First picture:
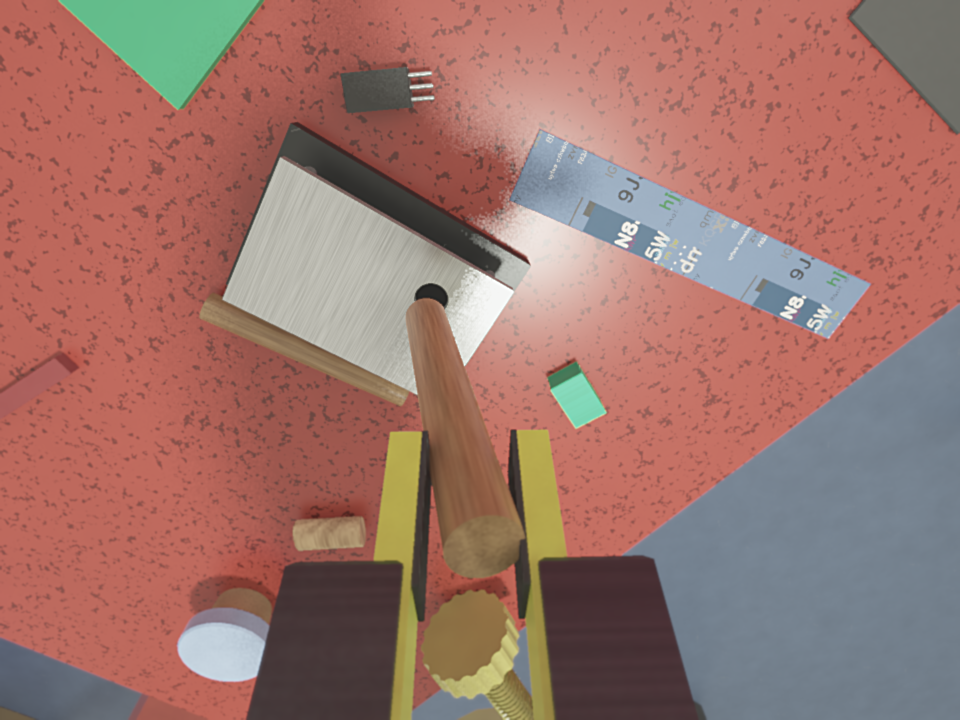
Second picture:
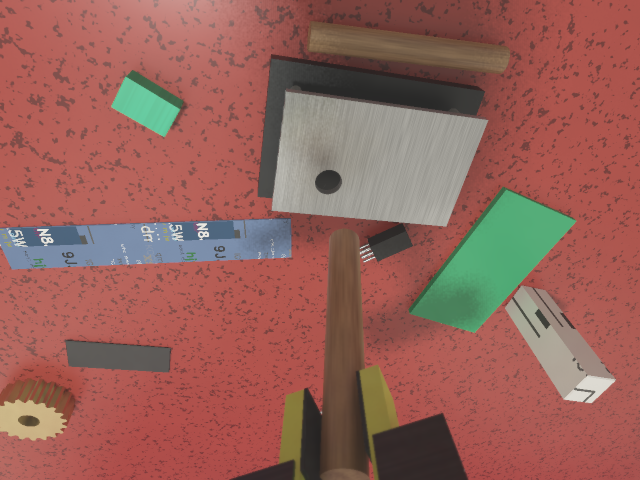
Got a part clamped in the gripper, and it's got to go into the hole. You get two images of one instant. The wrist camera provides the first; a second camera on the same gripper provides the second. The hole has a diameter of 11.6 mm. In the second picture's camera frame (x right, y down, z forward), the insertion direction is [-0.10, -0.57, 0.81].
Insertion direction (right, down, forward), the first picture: [-0.02, -0.45, 0.89]
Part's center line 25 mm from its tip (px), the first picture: [435, 357]
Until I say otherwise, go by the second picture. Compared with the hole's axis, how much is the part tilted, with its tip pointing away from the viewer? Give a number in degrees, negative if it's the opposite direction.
-2
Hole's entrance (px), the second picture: [328, 182]
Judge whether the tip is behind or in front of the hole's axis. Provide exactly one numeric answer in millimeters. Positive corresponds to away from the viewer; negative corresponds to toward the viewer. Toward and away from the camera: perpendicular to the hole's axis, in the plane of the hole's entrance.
7.2
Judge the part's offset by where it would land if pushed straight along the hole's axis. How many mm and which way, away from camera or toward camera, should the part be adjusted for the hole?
7.2 mm toward the camera.
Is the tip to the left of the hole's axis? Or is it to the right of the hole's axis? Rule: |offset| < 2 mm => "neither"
neither
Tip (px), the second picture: [344, 240]
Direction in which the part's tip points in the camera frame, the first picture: [-0.18, -0.44, 0.88]
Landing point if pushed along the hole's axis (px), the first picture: [432, 278]
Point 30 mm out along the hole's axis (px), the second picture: [338, 220]
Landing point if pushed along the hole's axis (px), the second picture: [332, 196]
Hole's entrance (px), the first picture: [431, 299]
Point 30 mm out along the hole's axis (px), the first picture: [425, 336]
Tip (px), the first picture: [425, 317]
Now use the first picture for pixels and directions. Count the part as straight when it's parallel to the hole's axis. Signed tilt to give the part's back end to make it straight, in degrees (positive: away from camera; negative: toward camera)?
+3°
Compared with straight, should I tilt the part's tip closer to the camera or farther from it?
Closer to the camera.
